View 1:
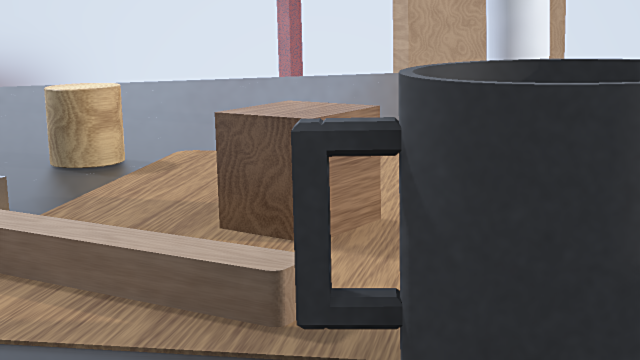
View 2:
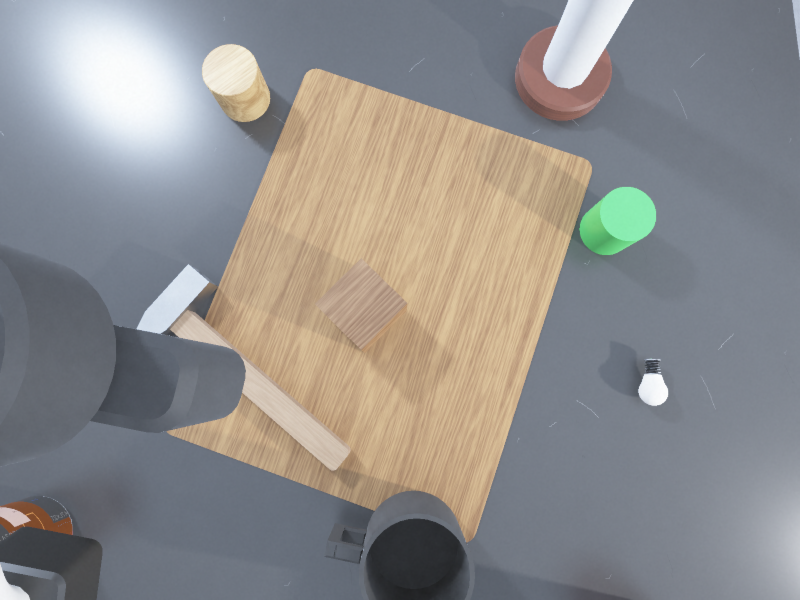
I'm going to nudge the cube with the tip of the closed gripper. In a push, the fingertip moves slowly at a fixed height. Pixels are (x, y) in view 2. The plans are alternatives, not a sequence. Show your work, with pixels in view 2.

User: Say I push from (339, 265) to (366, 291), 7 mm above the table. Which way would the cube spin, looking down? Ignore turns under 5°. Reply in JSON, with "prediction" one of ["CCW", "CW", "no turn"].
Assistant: Center of mass: (363, 307)
Looking along the push, its line passes 14 mm left of the center of mass.
Pushing on the left turns it clockwise.
Answer: {"prediction": "CW"}

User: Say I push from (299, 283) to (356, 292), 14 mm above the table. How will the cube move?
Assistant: Center of mass: (363, 307)
Looking along the push, its line passes 14 mm left of the center of mass.
Pushing on the left turns it clockwise.
Answer: It slides, and turns clockwise by about 20° (seen from above).

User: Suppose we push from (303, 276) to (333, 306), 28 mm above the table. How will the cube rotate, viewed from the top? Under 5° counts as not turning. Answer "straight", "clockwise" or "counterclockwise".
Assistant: Center of mass: (363, 307)
Looking along the push, its line passes 17 mm right of the center of mass.
Pushing on the right turns it counterclockwise.
Answer: counterclockwise
